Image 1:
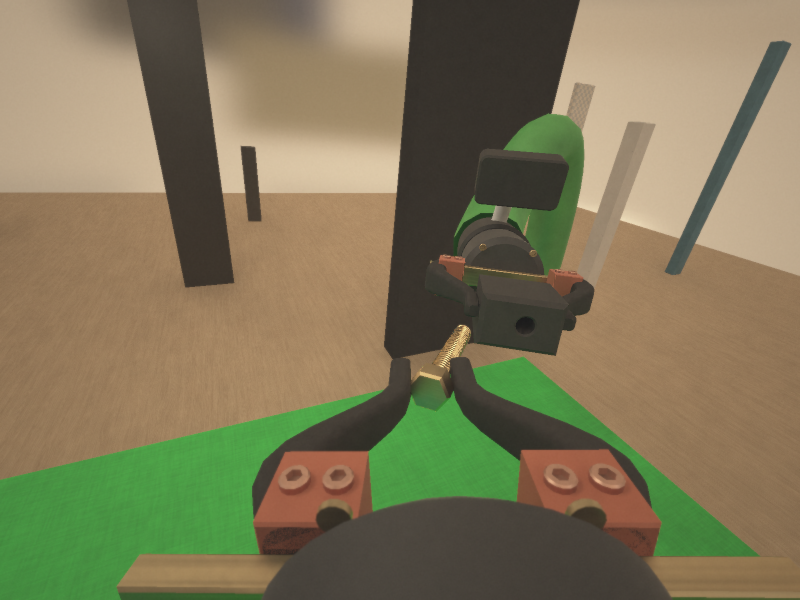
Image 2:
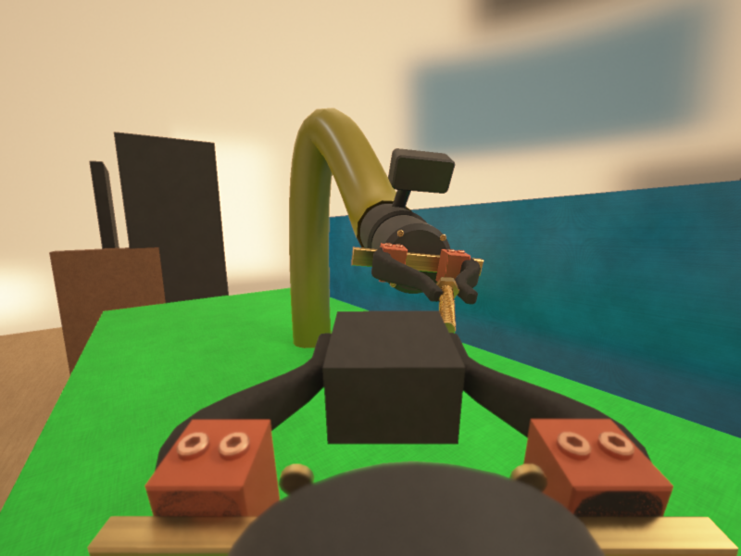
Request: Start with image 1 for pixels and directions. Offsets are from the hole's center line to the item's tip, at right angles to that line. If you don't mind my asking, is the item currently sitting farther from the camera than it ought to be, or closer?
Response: closer

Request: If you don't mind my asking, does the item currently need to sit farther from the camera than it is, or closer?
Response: farther

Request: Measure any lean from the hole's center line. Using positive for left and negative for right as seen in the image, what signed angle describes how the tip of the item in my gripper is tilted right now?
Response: -10°

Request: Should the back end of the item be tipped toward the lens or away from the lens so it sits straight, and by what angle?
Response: Away from the lens, 5°

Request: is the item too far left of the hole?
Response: yes
